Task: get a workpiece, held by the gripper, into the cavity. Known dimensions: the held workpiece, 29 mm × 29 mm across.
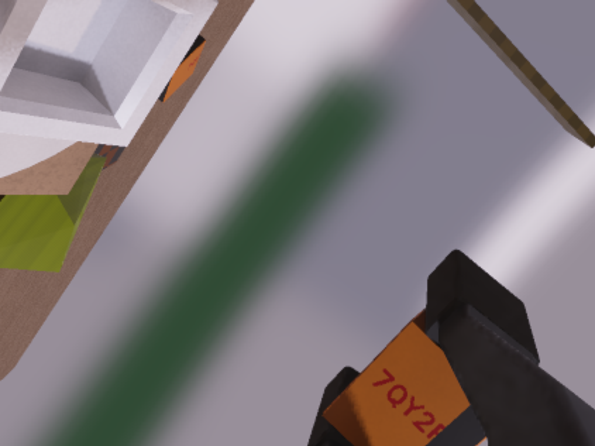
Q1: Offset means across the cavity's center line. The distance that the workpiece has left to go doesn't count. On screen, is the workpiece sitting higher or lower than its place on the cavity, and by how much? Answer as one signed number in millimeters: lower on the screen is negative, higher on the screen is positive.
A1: -1 mm
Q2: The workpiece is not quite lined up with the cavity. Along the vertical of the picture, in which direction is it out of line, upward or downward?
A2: Downward
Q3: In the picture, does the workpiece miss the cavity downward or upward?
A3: It misses downward in the picture.
